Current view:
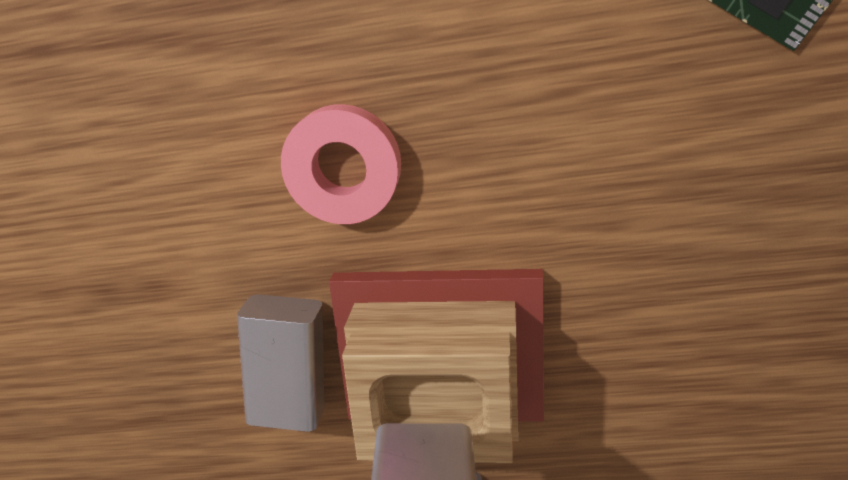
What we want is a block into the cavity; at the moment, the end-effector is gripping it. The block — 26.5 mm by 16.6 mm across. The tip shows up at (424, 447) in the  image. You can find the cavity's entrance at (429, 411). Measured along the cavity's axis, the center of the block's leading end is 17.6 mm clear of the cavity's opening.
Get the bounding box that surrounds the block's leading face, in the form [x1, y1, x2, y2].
[376, 423, 471, 471]
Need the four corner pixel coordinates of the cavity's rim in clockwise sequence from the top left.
(373, 379), (481, 380), (484, 441), (380, 439)
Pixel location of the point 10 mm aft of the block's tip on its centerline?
(424, 472)
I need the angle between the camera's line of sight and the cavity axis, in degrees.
38
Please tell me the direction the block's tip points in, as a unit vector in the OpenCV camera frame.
[0.00, -0.36, 0.93]
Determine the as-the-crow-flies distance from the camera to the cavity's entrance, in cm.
20.9 cm
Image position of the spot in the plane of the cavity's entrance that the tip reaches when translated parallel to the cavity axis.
(430, 408)
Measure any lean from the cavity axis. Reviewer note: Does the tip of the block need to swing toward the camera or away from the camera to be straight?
The tip needs to swing 3° toward the camera.
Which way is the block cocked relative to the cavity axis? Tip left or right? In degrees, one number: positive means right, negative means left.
-6
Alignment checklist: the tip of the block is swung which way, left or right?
left
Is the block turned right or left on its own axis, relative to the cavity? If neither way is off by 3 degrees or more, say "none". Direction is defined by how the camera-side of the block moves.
Right
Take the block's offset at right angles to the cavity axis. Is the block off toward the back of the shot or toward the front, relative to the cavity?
Toward the front
